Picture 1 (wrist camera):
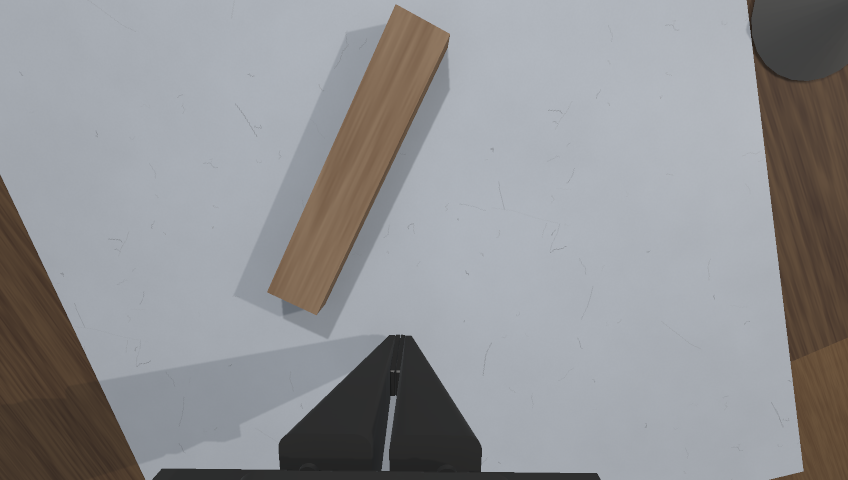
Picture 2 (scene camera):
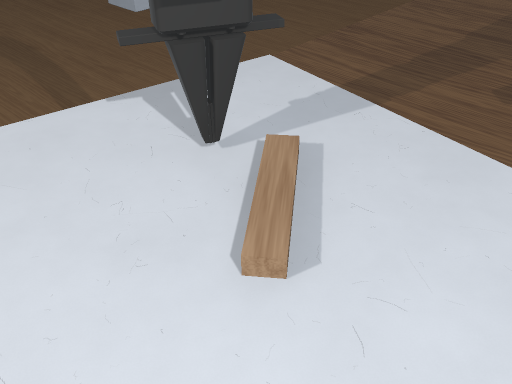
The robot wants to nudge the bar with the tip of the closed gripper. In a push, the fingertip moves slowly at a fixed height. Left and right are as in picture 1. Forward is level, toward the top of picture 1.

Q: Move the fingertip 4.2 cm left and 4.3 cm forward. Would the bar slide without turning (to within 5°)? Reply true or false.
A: false
